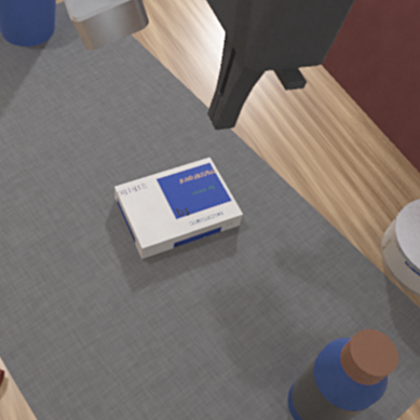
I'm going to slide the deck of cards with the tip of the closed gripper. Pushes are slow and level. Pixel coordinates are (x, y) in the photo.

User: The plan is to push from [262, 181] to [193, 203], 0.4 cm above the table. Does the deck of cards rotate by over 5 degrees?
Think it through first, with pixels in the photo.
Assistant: In the photo, it goes mostly left.
The center of mass is at [177, 206].
The push's line passes through the center of mass.
Pushing left, through the center of mass, slides it with almost no turn.
Answer: No
